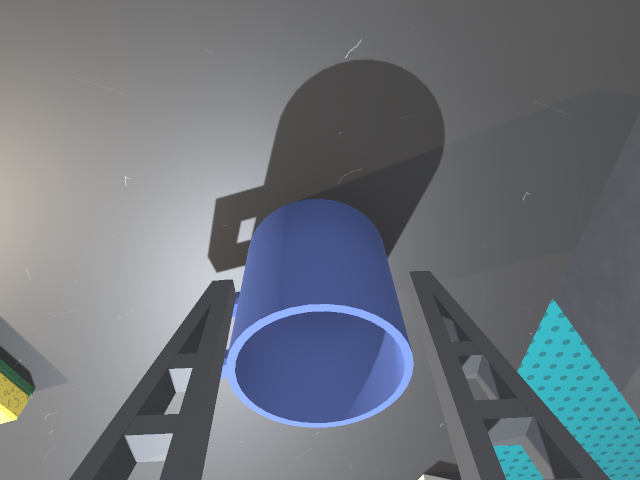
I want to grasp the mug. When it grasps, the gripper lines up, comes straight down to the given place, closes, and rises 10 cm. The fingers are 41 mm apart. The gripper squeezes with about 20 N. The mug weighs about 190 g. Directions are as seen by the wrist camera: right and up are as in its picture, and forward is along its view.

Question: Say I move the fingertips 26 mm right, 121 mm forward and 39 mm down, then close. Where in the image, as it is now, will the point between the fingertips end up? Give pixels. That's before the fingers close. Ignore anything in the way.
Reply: (371, 335)

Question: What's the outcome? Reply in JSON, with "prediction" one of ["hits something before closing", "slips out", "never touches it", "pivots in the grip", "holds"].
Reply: {"prediction": "holds"}

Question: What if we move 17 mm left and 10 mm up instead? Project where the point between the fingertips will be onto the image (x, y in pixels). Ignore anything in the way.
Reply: (249, 241)

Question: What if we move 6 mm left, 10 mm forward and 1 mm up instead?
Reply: (299, 277)

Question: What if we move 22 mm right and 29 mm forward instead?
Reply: (394, 273)

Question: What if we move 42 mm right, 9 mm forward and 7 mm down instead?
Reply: (484, 306)
